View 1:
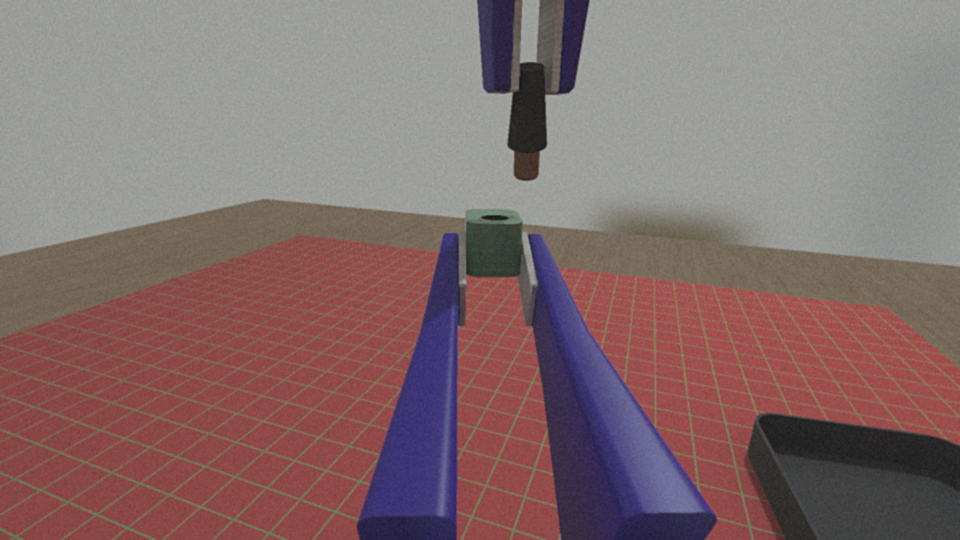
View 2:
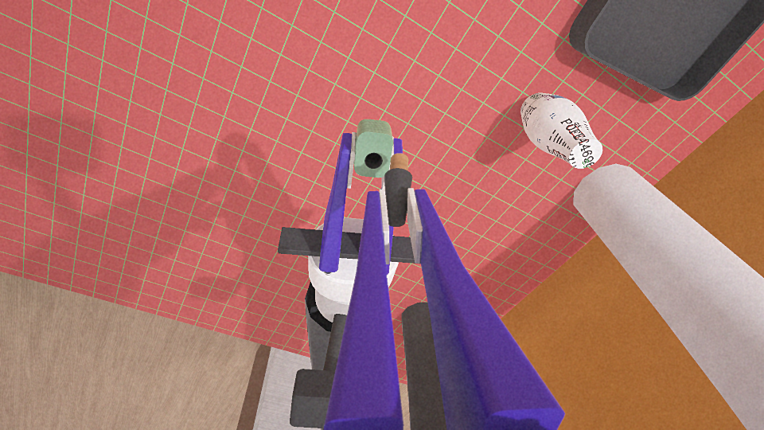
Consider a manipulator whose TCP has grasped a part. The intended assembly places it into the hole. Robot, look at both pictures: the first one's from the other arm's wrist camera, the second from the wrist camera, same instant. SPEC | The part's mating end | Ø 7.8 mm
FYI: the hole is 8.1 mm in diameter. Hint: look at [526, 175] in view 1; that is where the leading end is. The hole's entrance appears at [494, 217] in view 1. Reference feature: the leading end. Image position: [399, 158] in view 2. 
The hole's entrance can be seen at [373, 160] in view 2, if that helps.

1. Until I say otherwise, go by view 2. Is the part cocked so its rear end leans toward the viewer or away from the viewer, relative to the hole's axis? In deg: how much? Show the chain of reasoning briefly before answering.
If it were straight, the part would be seen about 27° from end-on
It's seen about 48° from end-on
Its rear end leans 48 - 27 = 21° away from the viewer, so its leading end points toward the viewer
So: 21 degrees away
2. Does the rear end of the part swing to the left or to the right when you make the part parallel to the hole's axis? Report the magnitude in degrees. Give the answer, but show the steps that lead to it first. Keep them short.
Leading end at [399, 158]
30 mm back along its center line: [395, 216]
If it were straight, that would be at [406, 195]
The difference has a component of 13.1 px to the left
At about 2.64 px/mm, that's 13.1 / 2.64 = 5.0 mm
Its rear end leans asin(5.0 / 30) = 10° that way, so its leading end points to the right
So: 10 degrees right
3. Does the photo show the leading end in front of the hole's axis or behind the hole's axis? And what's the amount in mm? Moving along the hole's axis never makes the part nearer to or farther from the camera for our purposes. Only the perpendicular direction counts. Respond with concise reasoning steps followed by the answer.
View 2: leading end at [399, 158], hole at [373, 160]
View 1: leading end at [526, 175], hole at [494, 217]
Let g be the gap along the axis, d the offset away from view 2's camera, and s the offset to the right in view 2
s ≈ 11.7 mm
In view 2 it looks -0.1 mm out along the axis: 0.46 g + 0.89 d - 0.07 s = -0.1
In view 1 it looks 13.4 mm out along the axis: 0.98 g - 0.19 d + 0.07 s = 13.4
Solving: g = 11.8 mm, d = -5.3 mm
So: 5.3 mm in front
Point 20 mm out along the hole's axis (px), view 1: [497, 149]
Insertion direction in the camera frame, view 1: [-0.02, 0.95, 0.30]
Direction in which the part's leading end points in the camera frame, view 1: [0.04, 0.77, 0.64]
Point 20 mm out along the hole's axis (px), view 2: [375, 182]
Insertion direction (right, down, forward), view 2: [-0.04, -0.57, 0.82]
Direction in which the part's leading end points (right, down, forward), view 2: [0.08, -0.83, 0.55]
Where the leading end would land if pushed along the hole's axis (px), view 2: [397, 147]
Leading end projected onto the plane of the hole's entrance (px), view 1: [524, 212]
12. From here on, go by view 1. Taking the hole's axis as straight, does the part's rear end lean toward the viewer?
Yes
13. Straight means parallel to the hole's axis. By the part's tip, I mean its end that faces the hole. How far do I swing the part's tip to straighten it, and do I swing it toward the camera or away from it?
23°, toward the camera
